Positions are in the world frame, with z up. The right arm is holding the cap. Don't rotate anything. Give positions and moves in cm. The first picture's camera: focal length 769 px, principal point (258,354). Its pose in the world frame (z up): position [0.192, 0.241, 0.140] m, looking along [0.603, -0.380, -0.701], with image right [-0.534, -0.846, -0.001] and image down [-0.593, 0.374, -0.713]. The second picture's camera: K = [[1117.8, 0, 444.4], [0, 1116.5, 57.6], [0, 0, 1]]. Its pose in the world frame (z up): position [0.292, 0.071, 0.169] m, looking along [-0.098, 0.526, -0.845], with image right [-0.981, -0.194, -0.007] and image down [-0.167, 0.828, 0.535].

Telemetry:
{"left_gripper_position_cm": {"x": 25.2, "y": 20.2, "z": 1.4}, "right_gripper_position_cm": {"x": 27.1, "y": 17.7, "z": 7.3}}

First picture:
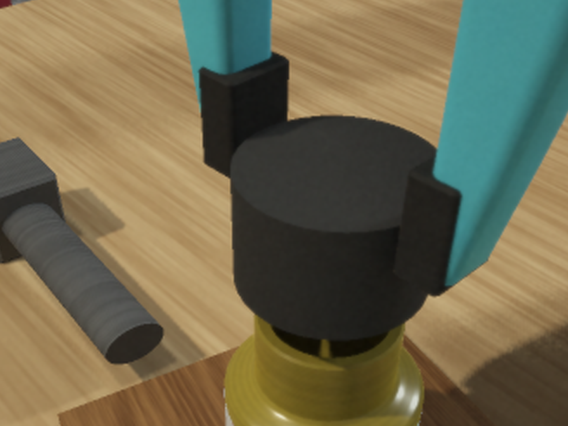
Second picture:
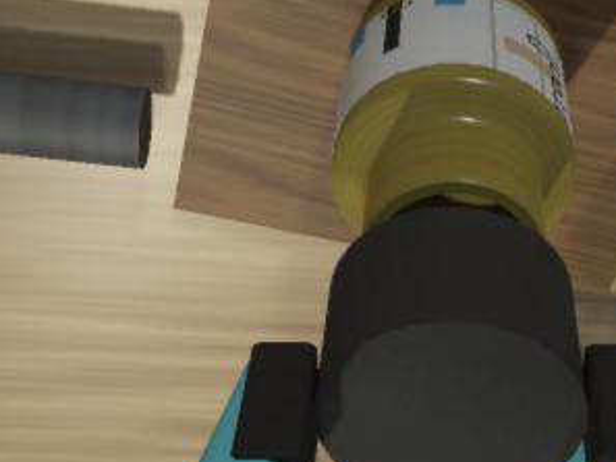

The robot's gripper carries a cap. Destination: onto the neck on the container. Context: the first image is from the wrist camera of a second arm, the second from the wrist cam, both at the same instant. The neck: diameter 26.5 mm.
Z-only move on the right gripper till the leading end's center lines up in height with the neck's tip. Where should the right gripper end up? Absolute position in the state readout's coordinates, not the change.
{"x": 27.1, "y": 17.7, "z": 6.4}
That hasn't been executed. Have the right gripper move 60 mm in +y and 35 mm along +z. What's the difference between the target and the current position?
{"x": 0.0, "y": 6.0, "z": 3.5}
